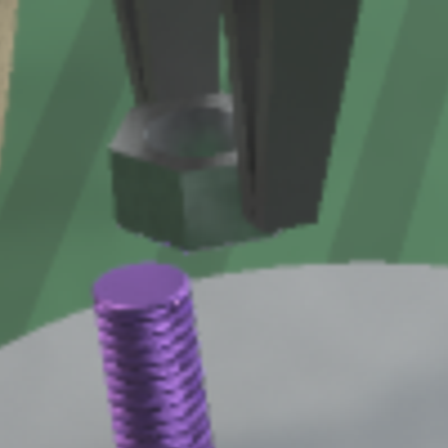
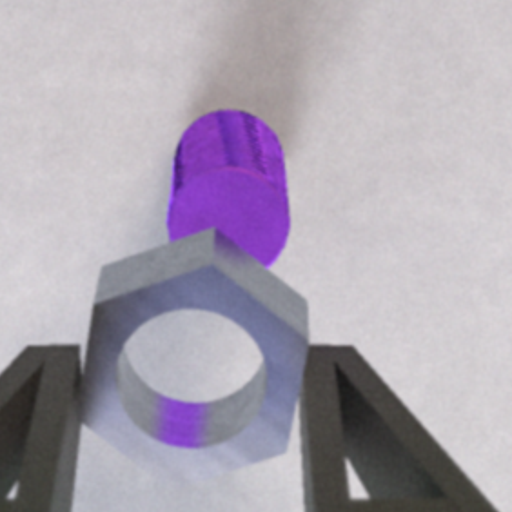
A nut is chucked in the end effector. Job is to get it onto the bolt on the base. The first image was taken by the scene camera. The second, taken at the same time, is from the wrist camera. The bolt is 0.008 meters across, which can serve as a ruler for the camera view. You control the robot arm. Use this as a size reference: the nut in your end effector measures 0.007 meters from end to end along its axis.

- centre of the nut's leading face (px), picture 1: (208, 213)
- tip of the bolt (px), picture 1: (140, 284)
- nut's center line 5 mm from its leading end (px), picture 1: (203, 153)
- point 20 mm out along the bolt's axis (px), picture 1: (103, 44)
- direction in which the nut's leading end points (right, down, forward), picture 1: [-0.01, 0.81, 0.59]
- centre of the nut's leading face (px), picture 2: (195, 336)
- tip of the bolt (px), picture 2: (228, 226)
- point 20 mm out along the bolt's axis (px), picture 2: (228, 327)
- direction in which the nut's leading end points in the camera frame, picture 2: [0.02, -0.42, 0.91]
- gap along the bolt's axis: 5.0 mm
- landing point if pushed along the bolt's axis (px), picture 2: (196, 311)
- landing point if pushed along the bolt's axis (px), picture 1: (216, 272)
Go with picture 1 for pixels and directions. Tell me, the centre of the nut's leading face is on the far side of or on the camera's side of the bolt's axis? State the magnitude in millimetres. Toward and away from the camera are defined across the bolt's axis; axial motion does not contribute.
far side, 0.4 mm
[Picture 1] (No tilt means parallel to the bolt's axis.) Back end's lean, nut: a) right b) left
a
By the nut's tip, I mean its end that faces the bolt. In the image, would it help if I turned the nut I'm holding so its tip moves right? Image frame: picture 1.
Yes
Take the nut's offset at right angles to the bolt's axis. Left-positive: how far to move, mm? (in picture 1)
6.0 mm
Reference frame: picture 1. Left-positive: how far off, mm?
-6.0 mm
